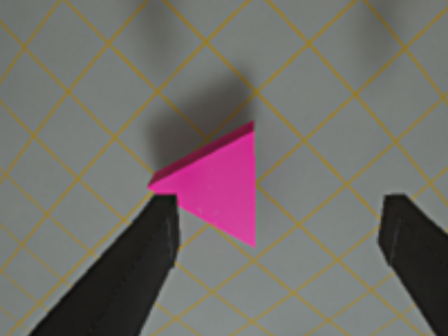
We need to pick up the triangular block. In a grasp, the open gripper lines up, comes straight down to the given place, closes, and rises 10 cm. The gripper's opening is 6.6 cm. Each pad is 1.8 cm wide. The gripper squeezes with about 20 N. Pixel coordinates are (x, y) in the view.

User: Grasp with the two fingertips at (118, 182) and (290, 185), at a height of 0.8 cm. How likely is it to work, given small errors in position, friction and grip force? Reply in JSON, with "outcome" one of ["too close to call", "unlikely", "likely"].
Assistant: {"outcome": "likely"}
